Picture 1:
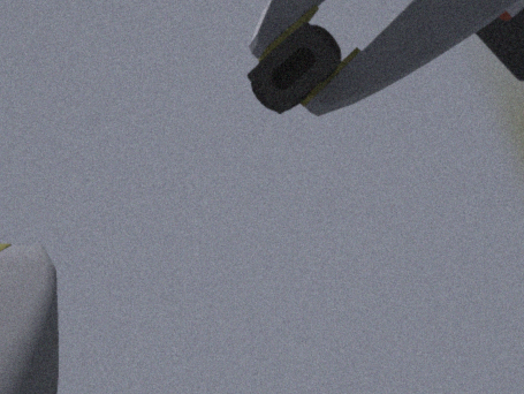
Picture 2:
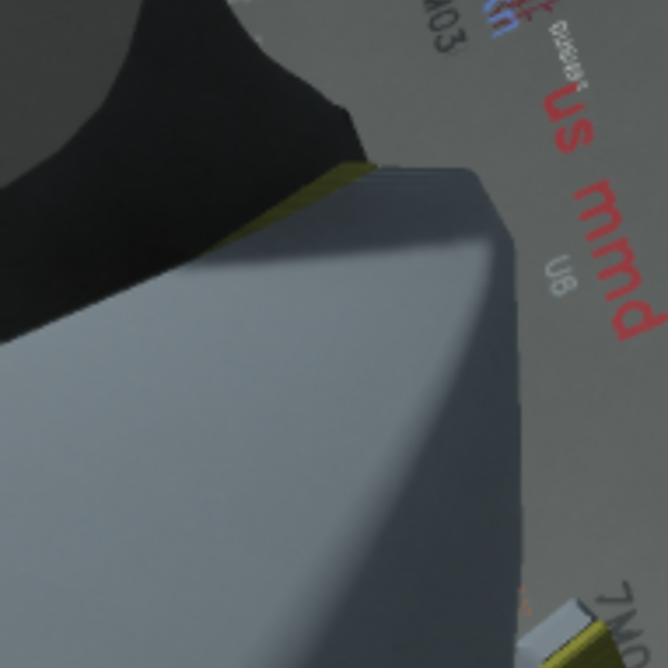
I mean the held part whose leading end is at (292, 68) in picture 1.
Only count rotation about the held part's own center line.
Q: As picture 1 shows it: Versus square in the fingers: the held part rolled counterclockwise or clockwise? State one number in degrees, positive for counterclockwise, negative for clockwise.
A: -4
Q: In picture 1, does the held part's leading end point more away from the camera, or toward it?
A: toward
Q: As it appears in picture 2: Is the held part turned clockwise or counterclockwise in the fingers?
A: counterclockwise
